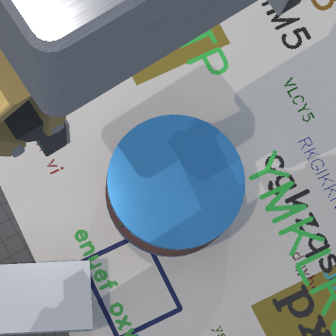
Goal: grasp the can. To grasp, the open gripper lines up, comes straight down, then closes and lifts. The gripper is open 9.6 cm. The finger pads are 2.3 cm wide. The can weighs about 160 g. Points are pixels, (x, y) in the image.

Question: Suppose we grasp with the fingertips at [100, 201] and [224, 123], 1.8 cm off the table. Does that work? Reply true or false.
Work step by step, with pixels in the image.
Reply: Way in: clear.
The fingers overlap it by 1.7 cm from their tips.
Width at the pads: 8.3 cm
Once gripped, the pads press on it about 5° from head-on.
Weight: about 160 g
Center of mass: [172, 187], 1.7 cm horizontally from the middle of where it's gripped
The pads can hold that.
Answer: true
